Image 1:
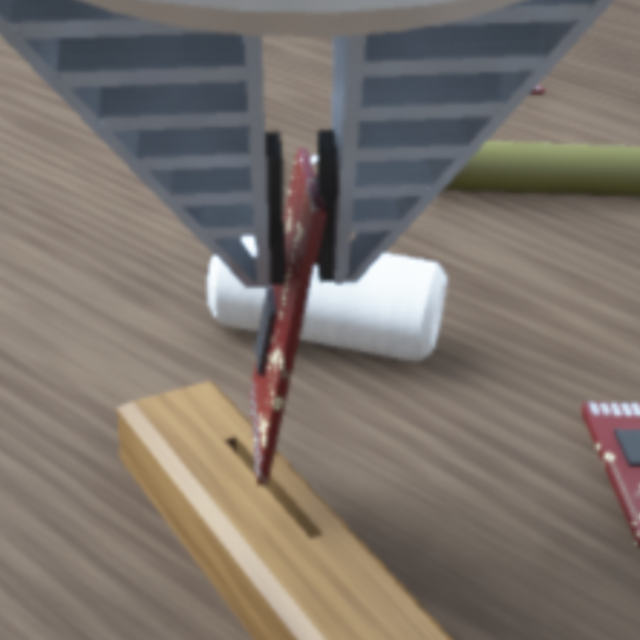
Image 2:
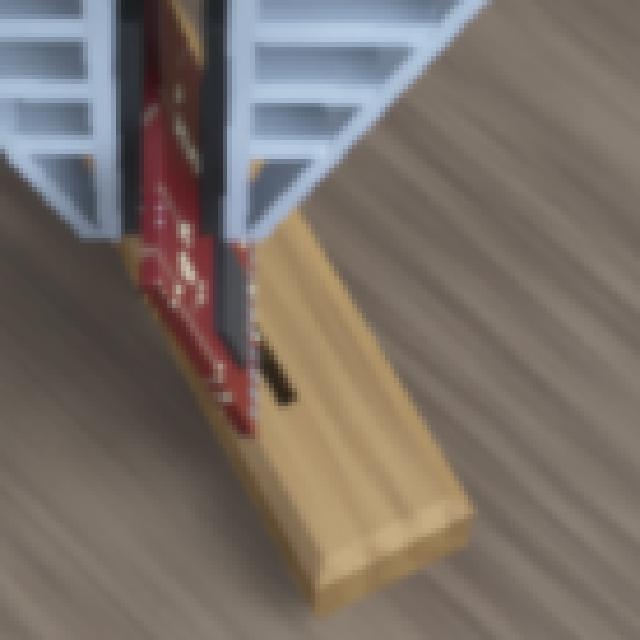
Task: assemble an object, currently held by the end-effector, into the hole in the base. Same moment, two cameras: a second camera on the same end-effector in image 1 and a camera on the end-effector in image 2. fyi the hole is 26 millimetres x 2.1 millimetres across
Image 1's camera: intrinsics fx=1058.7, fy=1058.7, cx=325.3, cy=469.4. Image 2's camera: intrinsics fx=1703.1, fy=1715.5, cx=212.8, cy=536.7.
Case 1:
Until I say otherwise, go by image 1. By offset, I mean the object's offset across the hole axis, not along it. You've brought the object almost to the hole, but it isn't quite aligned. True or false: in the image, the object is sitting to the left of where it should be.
True
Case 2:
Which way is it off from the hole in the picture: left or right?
Left
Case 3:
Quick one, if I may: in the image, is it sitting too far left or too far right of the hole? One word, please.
left
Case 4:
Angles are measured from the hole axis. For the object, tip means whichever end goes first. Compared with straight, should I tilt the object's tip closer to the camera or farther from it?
Farther from the camera.
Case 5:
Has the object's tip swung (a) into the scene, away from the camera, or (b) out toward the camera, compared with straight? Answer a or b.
b
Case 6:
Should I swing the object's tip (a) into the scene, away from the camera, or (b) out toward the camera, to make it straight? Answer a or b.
a
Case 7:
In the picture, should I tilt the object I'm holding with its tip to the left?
No
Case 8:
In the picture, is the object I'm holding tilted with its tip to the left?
Yes
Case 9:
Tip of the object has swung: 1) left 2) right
1
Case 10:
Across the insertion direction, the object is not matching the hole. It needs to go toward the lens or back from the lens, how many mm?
Toward the lens, 4.2 mm.
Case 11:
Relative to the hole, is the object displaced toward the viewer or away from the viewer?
Away from the viewer
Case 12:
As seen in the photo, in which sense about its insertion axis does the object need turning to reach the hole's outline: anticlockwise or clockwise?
anticlockwise
